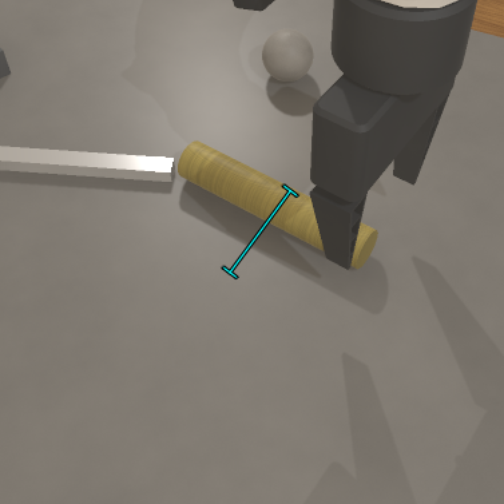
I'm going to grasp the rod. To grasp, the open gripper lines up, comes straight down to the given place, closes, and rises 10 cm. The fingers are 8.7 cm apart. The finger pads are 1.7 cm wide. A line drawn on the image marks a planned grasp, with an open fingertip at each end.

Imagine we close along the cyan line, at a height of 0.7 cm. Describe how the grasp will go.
It's held firmly, and lifts cleanly.
